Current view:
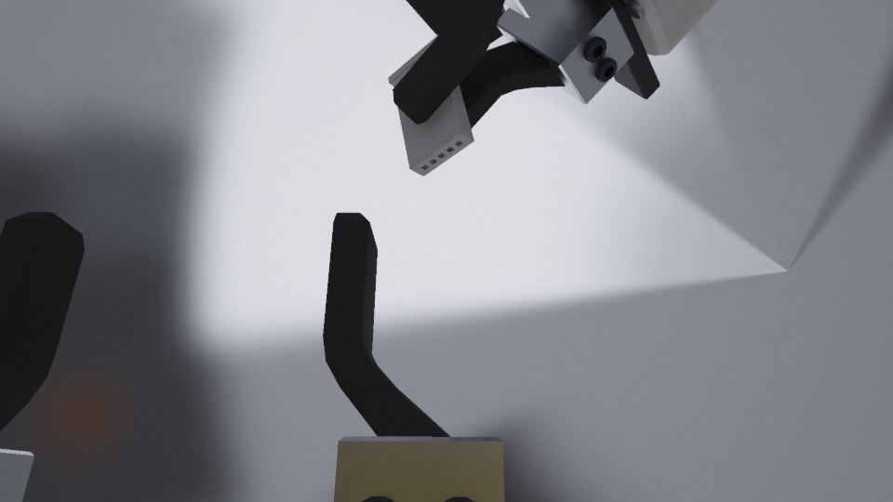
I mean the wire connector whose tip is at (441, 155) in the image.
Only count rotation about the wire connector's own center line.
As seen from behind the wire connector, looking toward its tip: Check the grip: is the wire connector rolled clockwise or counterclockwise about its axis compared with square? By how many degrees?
7 degrees clockwise
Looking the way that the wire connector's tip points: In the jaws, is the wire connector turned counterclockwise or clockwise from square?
Clockwise
